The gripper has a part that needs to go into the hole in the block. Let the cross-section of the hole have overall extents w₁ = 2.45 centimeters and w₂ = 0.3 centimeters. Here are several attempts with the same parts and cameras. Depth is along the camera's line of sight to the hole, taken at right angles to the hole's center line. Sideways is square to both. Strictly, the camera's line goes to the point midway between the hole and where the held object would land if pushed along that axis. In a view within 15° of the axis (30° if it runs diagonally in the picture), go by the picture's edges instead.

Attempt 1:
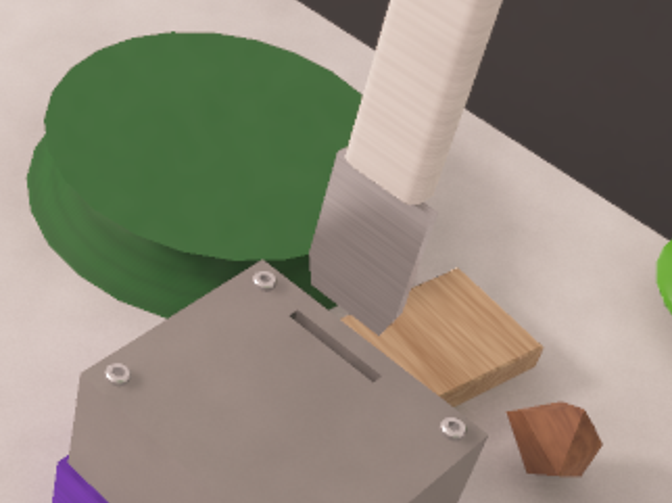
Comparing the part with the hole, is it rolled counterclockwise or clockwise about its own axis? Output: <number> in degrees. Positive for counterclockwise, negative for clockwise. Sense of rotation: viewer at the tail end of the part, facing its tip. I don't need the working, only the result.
0
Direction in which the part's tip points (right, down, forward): [-0.11, 0.74, 0.67]

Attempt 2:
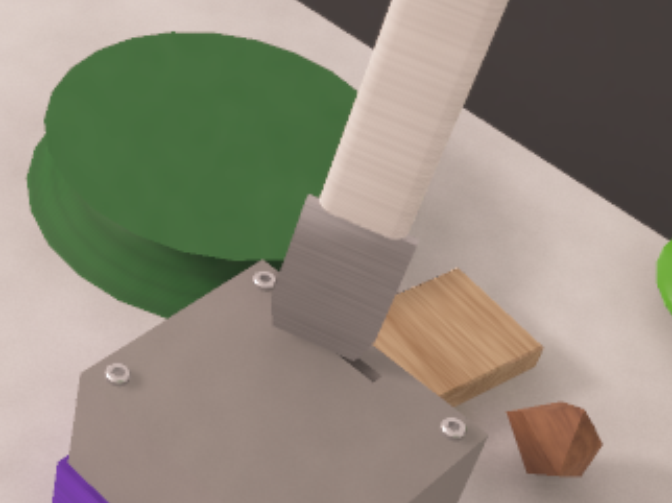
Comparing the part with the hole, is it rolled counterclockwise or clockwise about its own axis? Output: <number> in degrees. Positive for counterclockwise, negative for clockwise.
+24
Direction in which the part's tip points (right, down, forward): [-0.18, 0.74, 0.65]

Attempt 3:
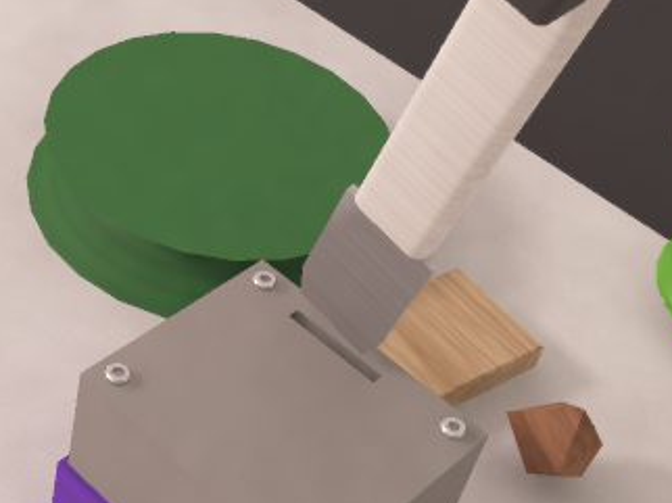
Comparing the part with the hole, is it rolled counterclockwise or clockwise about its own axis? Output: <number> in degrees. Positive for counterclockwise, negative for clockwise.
0
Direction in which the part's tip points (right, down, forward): [-0.21, 0.58, 0.79]

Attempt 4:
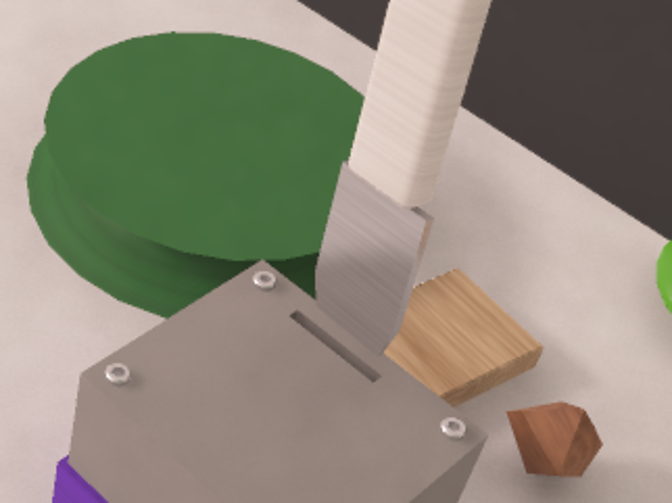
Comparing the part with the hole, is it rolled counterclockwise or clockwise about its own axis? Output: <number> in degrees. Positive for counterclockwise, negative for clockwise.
-8
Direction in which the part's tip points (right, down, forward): [-0.13, 0.83, 0.54]

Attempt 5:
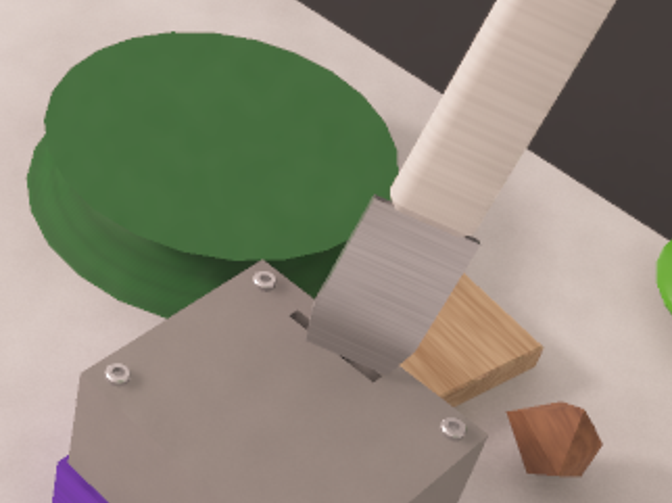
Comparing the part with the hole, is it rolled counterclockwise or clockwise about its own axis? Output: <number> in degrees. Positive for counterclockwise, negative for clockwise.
+36
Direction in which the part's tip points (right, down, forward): [-0.38, 0.82, 0.43]

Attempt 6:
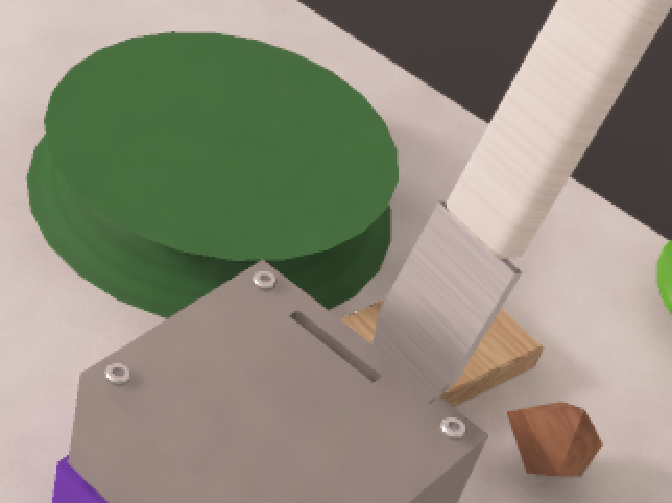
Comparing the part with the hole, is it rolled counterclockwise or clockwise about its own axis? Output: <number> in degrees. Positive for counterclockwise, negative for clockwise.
-16
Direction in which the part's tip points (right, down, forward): [-0.34, 0.81, 0.47]

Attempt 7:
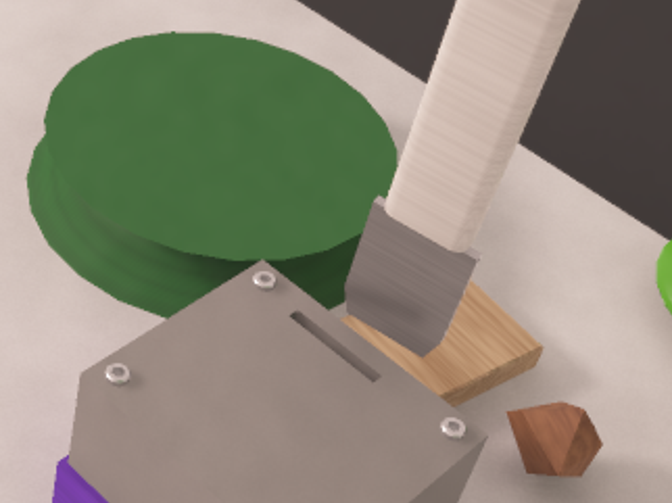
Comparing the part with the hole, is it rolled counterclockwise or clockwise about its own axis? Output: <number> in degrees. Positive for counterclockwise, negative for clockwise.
+11
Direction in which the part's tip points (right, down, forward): [-0.09, 0.65, 0.75]

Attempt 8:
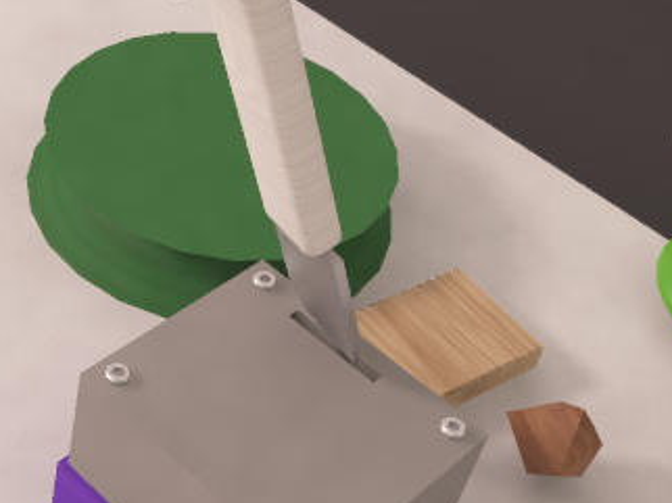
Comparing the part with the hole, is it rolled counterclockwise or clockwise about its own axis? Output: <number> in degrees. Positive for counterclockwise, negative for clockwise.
-14
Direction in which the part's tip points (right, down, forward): [0.25, 0.64, 0.72]
